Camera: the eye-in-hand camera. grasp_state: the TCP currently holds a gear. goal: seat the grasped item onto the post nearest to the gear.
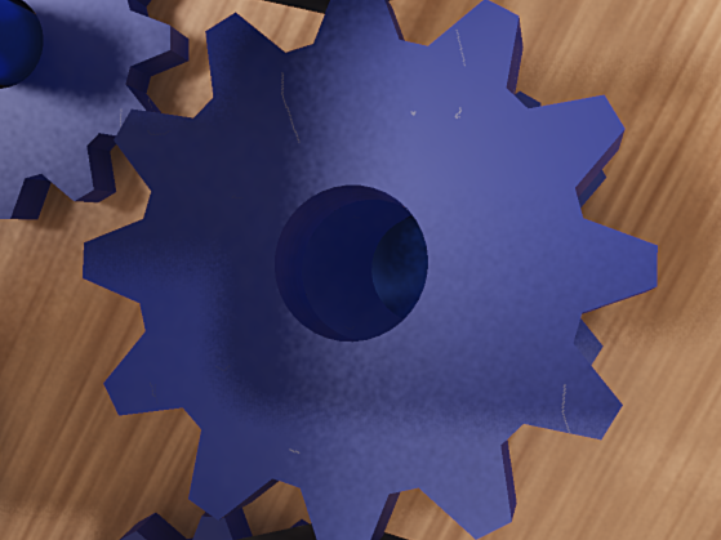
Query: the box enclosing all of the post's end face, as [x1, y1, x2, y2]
[371, 214, 481, 324]
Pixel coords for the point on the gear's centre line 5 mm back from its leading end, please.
(359,266)
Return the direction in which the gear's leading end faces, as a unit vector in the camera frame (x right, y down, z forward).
[0.23, 0.07, 0.97]
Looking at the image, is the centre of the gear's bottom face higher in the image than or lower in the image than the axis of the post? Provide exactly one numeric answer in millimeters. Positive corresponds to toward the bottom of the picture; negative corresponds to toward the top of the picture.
0
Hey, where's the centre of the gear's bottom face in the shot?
(370,270)
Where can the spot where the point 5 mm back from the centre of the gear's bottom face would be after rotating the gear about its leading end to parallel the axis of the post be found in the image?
(365,272)
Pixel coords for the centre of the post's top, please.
(426,269)
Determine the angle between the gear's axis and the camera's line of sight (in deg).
12 deg
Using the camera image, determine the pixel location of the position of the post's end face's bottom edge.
(426,324)
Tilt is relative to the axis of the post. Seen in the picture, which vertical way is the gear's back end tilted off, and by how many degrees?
Up, 6°
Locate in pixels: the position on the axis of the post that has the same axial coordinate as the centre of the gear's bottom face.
(423,274)
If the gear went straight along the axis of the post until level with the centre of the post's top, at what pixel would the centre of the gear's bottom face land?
(379,265)
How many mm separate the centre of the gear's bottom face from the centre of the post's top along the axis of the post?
Can't tell exactly from nearly end-on: probably 6 to 17 mm. A look from the side would settle it.
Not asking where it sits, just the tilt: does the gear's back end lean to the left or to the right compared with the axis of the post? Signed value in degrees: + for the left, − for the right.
6
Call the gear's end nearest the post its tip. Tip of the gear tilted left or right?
Right
